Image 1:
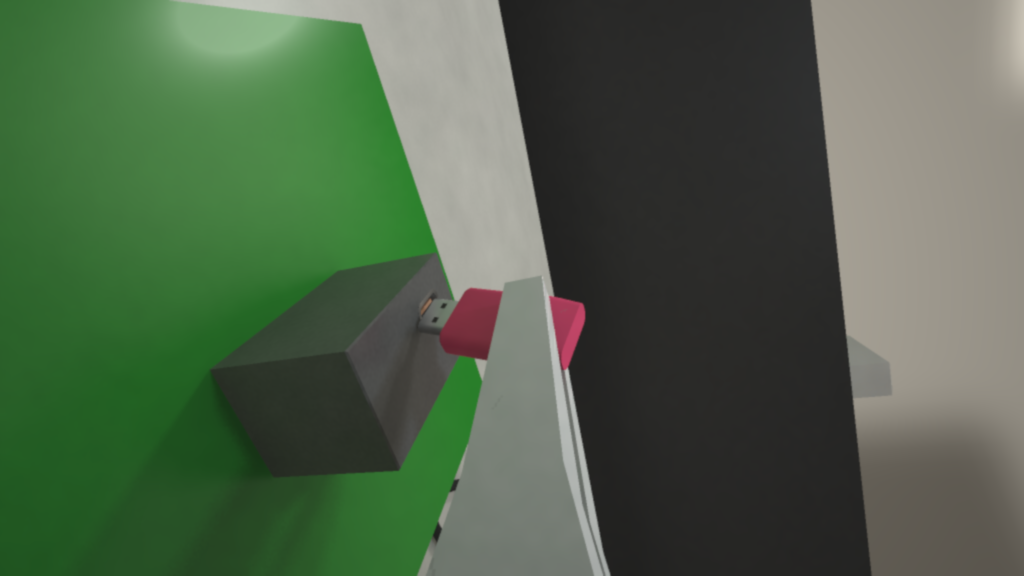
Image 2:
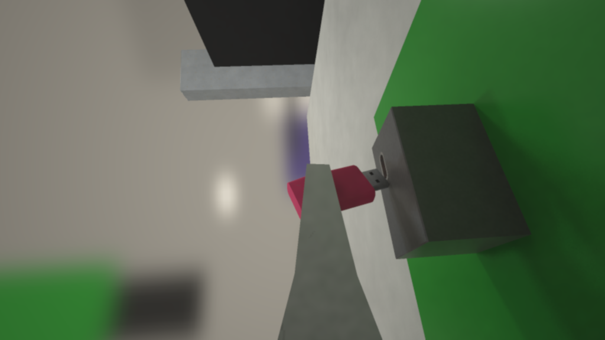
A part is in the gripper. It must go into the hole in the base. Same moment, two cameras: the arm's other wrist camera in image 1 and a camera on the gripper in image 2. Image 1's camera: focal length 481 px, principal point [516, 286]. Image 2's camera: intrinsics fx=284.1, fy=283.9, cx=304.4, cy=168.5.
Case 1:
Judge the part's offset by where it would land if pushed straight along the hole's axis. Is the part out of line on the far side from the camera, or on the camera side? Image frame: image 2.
On the camera side, 2 mm.
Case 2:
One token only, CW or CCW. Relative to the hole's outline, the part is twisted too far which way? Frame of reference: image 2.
CCW
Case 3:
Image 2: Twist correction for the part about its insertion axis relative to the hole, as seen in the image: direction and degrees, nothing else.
clockwise 19.6°
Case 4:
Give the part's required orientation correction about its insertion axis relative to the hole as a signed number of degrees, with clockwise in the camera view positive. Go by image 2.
19.6°
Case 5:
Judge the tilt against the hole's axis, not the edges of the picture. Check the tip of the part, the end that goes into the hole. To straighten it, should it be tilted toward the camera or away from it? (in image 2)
Toward the camera
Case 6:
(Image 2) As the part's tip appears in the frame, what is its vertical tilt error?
Tip tilted up
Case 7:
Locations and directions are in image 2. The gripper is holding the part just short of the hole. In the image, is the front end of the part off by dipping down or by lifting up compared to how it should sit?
up
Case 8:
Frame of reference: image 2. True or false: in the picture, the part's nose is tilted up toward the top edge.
True
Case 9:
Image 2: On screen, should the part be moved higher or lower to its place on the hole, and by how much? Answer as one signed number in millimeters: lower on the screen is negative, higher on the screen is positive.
+4 mm
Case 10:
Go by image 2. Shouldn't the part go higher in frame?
Yes
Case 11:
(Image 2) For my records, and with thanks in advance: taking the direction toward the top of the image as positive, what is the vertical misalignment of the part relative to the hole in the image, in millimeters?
-4 mm
